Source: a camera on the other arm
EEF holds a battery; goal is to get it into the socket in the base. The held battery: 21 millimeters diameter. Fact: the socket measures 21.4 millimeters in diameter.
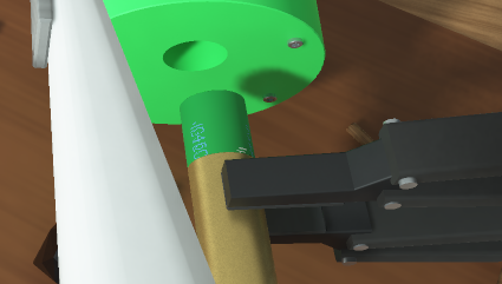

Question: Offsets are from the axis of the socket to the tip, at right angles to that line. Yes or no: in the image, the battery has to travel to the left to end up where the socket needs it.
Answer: Yes
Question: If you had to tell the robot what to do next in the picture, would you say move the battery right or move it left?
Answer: I'd say move it left.
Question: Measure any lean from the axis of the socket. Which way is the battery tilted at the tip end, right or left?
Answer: Left
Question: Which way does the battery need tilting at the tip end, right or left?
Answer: Right
